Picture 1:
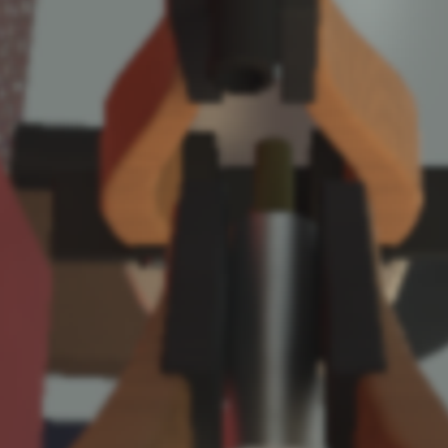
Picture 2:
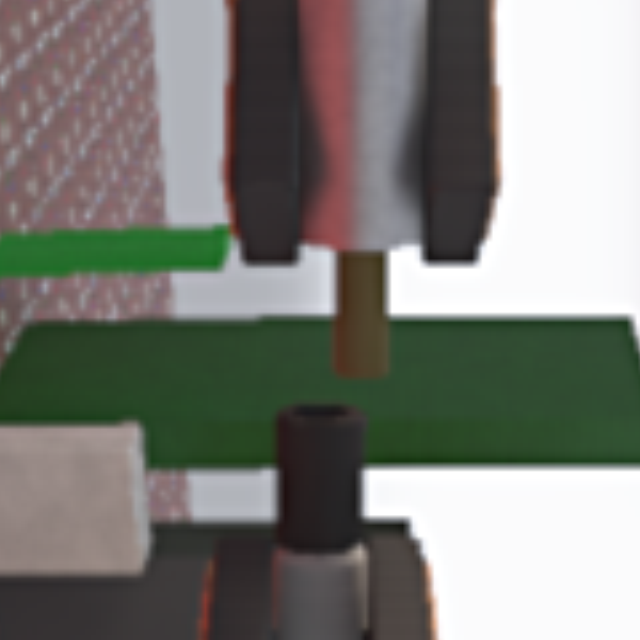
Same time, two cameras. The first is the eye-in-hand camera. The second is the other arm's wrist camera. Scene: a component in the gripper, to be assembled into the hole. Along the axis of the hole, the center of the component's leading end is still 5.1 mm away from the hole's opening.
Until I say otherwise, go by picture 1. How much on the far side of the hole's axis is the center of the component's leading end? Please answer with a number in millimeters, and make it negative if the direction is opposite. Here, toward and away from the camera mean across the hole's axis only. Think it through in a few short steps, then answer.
Picture 1: tip at (273, 146), hole at (242, 79)
Picture 2: tip at (361, 373), hole at (320, 411)
Let g be the gap along the axis, d the offset away from picture 1's camera, and s the offset to the right in picture 1
s ≈ 3.7 mm
In picture 1 it looks 7.9 mm out along the axis: 0.84 g + 0.54 d - 0.01 s = 7.9
In picture 2 it looks 3.3 mm out along the axis: 0.97 g - 0.24 d - 0.01 s = 3.3
Solving: g = 5.1 mm, d = 6.7 mm
Answer: 6.7
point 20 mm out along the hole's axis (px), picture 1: (241, 233)
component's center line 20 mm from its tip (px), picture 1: (272, 301)
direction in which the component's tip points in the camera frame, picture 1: [-0.01, -0.90, 0.44]
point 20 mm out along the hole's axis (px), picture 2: (321, 190)
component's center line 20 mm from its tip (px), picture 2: (362, 139)
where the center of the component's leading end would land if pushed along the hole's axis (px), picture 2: (361, 430)
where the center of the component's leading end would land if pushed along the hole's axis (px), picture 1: (273, 110)
